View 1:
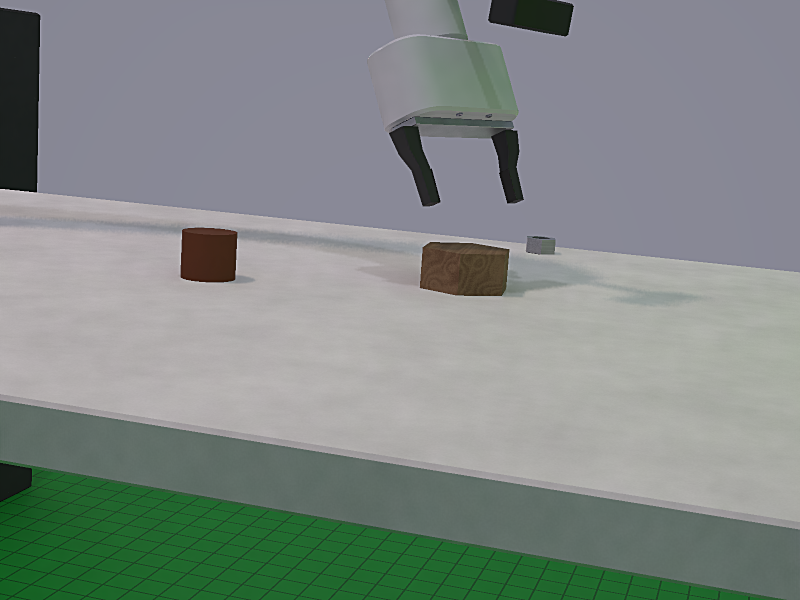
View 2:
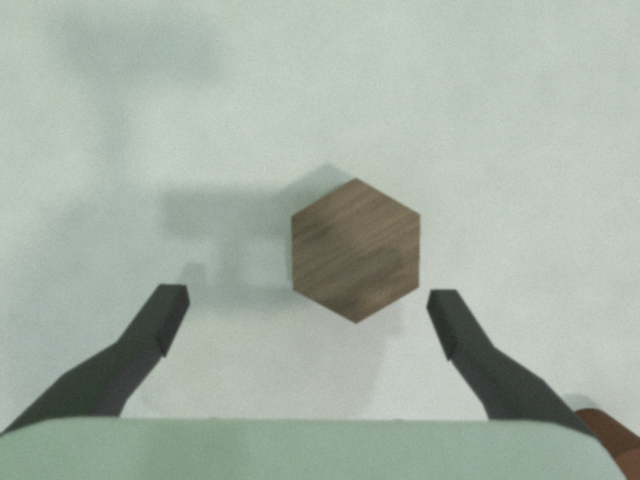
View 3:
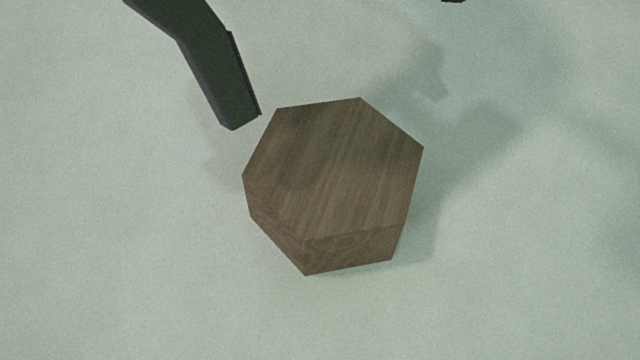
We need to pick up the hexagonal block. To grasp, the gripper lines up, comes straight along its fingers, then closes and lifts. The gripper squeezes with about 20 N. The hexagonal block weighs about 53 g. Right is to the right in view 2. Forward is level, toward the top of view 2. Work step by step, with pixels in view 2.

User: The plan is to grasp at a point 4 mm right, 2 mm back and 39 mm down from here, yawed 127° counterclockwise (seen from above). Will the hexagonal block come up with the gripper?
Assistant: Open fingertips: [264, 203] and [370, 348]
Their height above the table: 21 mm
Way in: clear.
The fingers overlap it by 12 mm from their tips.
Width at the pads: 58 mm
Once gripped, the pads press on it head-on.
Weight: about 53 g
Center of mass: [352, 248]
The pads can hold that.
Answer: Yes
